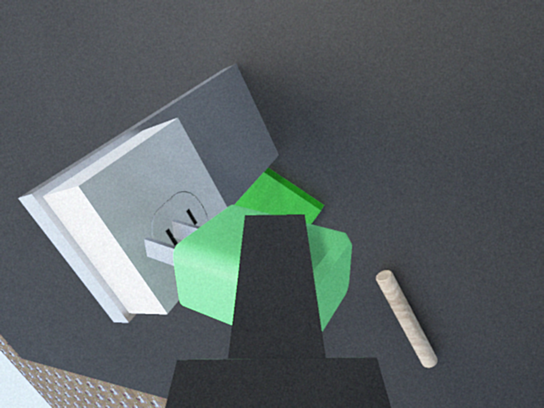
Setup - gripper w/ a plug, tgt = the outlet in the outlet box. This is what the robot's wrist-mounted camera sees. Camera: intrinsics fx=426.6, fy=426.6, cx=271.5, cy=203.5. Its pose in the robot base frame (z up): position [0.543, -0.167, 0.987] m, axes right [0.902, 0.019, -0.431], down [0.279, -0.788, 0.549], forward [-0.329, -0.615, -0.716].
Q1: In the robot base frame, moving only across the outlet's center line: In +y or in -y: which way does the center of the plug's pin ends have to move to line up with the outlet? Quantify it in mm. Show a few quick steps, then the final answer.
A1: Move down in the image ≈ -2.4 mm, along [0.41, -0.76, 0.51]
Move away from the camera ≈ 17.6 mm, along [0.24, -0.45, -0.86]
y: -2.4 × -0.76 + 17.6 × -0.45 = -6.1 mm
Answer: -y, 6.1 mm
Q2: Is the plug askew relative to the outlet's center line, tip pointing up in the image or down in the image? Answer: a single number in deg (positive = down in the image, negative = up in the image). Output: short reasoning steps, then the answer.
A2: Tip at x=160, y=236
50 mm back along its center line: x=300, y=281
If it were straight, that would be at x=288, y=220
The difference has a component of 65.0 px down in the image
At about 3.81 px/mm, that's 65.0 / 3.81 = 17.1 mm
Its rear end leans asin(17.1 / 50) = 20° that way, so its tip points up in the image
Answer: -20
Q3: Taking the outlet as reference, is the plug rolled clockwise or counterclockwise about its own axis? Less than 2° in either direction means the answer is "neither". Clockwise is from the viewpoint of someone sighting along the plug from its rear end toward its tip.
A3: Clockwise
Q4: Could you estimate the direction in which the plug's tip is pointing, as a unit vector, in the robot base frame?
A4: [-0.99, -0.12, -0.05]
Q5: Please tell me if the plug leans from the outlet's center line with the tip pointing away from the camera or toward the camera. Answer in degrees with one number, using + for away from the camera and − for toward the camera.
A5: -8
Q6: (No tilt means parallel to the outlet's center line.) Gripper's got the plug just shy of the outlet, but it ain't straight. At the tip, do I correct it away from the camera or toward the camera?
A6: Away
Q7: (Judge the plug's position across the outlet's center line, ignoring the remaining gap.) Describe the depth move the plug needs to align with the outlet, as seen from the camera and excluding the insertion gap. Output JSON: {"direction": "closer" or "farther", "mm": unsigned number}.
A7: {"direction": "farther", "mm": 17.6}
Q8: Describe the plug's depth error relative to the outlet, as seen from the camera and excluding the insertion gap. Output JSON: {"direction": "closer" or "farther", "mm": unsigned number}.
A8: {"direction": "closer", "mm": 17.6}
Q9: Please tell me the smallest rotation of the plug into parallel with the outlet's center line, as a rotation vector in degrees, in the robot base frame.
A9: [-1, 3, 21]
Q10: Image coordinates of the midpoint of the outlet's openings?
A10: x=182, y=226
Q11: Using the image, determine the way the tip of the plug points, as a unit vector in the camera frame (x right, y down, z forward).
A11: [-0.87, -0.21, 0.44]
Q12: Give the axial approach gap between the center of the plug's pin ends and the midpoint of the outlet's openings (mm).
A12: 8.8 mm
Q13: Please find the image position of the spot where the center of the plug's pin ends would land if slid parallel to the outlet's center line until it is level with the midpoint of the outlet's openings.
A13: x=143, y=239
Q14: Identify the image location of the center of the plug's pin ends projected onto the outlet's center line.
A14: x=198, y=224
